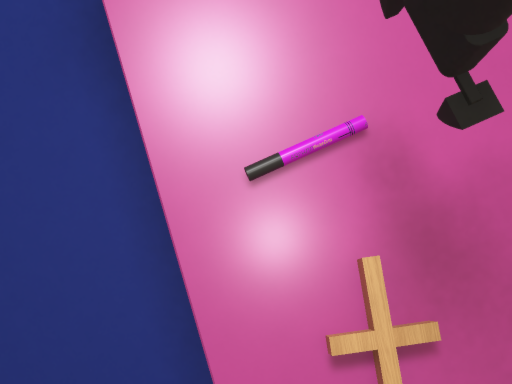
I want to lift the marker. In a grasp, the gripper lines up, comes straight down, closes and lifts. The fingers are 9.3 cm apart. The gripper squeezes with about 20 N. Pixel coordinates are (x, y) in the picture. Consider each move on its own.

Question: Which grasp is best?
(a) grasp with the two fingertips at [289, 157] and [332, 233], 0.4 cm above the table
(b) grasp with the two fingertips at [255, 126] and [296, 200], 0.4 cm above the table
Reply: (b)

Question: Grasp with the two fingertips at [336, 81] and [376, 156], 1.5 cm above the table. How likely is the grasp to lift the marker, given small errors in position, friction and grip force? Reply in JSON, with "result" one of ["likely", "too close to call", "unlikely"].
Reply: {"result": "unlikely"}

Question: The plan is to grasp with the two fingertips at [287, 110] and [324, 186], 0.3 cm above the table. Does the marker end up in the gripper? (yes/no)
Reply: yes

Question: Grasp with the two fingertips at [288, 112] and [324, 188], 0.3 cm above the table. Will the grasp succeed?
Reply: Yes.

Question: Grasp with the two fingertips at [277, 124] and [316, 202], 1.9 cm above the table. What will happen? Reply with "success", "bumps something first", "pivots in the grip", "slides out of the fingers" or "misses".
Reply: misses

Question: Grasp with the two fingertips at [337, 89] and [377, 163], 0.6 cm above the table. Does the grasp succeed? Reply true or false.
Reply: true

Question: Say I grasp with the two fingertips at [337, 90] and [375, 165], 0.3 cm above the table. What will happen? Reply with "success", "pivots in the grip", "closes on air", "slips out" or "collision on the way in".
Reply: success

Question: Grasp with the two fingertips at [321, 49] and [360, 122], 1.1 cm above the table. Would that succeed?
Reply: No

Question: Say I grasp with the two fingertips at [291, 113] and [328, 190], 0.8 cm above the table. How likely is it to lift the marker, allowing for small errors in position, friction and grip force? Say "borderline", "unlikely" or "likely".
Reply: likely
